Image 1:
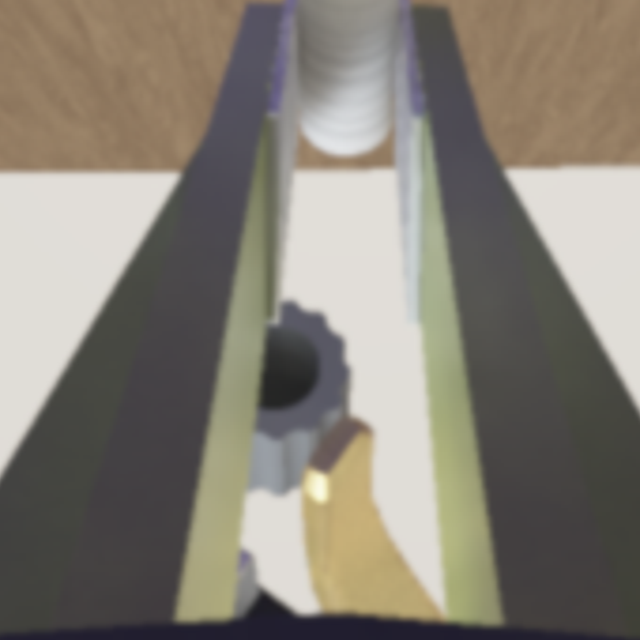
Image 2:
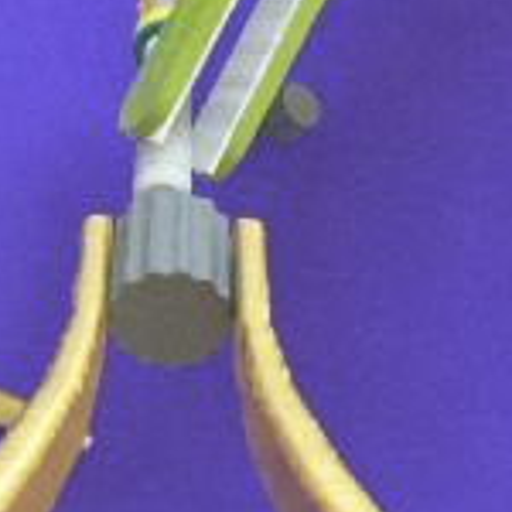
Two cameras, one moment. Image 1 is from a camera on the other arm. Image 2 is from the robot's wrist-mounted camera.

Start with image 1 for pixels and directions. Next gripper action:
Shift the grasped part 7 mm right and 13 mm farther from the camera. Then push it straight on.
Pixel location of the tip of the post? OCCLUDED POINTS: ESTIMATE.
[345, 120]
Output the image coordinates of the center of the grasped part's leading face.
[275, 367]
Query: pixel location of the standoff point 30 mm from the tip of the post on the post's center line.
[343, 273]
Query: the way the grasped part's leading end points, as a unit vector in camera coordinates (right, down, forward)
[0.01, -0.64, -0.77]
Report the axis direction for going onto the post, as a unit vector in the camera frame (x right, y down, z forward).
[0.01, -0.64, -0.77]
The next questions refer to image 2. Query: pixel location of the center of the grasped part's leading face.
[172, 236]
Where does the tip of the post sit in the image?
[161, 200]
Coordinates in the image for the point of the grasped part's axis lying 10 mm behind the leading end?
[170, 291]
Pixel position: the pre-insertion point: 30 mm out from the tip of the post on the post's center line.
[154, 350]
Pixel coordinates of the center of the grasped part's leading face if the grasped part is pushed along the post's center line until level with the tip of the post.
[176, 121]
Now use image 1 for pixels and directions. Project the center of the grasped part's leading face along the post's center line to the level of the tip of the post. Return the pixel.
[268, 243]
